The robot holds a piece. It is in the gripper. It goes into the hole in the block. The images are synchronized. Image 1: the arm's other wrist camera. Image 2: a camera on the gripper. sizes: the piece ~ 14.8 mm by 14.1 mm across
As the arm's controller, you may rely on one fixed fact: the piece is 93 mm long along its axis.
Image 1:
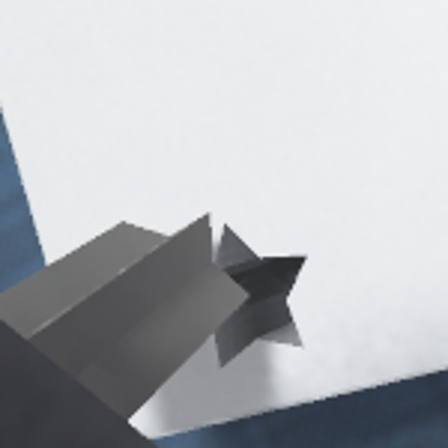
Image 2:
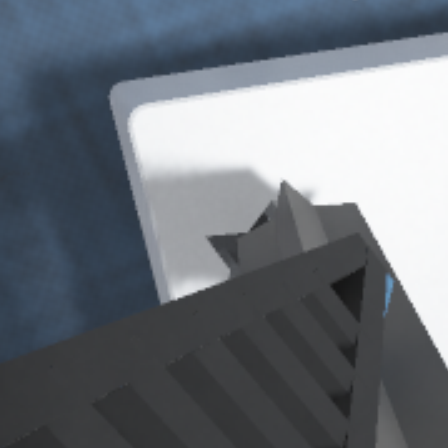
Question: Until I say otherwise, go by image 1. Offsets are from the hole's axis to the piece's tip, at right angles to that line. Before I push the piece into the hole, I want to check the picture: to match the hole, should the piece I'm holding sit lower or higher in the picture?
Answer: lower
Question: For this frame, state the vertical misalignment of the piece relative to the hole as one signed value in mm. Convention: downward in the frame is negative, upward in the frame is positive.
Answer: +4.1 mm
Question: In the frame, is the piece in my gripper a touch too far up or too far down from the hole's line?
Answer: up
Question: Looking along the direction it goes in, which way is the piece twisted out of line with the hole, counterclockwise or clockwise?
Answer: It's twisted 26° counterclockwise out of line.
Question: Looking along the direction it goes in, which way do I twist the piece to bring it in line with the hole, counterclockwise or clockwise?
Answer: Twist it 26° clockwise.
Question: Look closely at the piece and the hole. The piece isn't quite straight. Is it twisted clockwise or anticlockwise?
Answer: anticlockwise
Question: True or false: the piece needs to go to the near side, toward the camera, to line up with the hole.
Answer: True
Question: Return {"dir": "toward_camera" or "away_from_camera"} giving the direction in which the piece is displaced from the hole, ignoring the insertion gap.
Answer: {"dir": "away_from_camera"}
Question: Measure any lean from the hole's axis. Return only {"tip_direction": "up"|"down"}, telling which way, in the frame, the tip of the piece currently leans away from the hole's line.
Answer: {"tip_direction": "up"}
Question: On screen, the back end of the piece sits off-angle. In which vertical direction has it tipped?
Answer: Down
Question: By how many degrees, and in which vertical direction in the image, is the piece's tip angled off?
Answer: 8° up
